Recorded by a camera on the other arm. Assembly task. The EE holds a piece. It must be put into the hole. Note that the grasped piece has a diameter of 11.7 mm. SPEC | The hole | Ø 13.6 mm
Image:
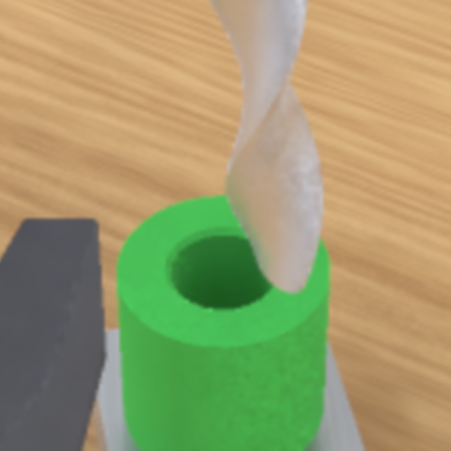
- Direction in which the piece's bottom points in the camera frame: [0.04, 0.84, 0.54]
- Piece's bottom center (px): (281, 264)
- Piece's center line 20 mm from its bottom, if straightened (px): (284, 140)
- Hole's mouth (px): (223, 267)
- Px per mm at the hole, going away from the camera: 5.5
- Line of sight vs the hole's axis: 45°
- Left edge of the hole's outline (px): (170, 267)

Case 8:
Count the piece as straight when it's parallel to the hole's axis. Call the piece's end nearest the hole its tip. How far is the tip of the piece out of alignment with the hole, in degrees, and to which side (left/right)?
5 degrees, right

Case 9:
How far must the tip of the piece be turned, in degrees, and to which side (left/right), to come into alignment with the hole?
5 degrees, left
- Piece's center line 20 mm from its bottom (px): (269, 129)
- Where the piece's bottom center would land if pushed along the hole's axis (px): (279, 315)
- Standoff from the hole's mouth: 8.9 mm

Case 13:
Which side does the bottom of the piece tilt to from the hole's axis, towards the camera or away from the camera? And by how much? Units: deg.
6° towards

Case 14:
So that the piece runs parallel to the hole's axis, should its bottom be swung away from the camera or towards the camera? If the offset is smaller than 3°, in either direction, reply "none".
Away
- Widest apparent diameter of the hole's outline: 106 px
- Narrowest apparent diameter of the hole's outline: 75 px
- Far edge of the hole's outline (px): (224, 231)

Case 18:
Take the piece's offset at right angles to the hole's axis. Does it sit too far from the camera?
No.

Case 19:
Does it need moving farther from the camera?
Yes.
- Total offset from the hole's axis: 11.0 mm
